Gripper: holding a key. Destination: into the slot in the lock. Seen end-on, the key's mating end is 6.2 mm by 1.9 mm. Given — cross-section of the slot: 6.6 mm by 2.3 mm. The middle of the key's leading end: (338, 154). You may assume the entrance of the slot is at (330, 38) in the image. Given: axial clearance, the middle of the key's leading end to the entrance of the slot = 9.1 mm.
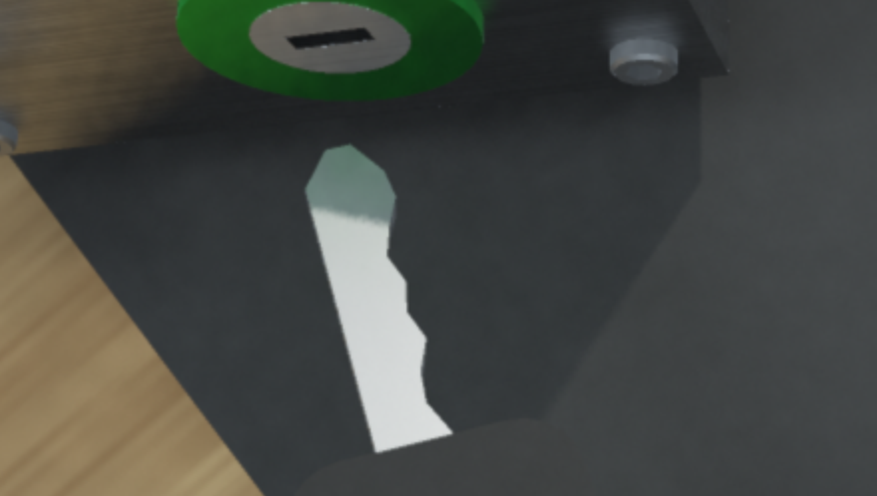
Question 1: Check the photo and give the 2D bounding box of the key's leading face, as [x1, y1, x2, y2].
[325, 144, 351, 165]
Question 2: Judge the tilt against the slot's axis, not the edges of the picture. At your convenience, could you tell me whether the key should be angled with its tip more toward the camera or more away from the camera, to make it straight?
Toward
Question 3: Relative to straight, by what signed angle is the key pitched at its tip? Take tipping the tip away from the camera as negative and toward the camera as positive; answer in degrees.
-15°
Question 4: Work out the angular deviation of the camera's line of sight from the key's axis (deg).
54°
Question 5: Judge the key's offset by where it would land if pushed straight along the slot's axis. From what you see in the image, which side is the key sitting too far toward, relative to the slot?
The right
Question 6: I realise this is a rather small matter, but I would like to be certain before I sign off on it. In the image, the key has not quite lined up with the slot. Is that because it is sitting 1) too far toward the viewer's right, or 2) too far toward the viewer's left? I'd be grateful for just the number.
1
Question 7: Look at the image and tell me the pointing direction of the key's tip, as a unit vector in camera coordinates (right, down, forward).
[-0.26, -0.76, 0.59]
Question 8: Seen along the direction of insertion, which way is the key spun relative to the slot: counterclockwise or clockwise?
It's spun clockwise.
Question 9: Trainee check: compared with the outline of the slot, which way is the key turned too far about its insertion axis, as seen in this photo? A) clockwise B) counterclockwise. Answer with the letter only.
A
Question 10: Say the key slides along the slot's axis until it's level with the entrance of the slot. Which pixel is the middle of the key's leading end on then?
(346, 44)
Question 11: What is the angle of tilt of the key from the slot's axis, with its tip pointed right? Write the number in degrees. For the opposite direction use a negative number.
-16
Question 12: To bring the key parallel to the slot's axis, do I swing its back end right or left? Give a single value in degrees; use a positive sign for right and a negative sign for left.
-16
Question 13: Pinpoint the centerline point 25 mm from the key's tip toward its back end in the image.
(421, 445)
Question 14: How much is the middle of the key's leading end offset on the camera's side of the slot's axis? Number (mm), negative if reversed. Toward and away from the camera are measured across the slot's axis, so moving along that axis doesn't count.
-0.9
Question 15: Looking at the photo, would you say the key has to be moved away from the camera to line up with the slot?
No
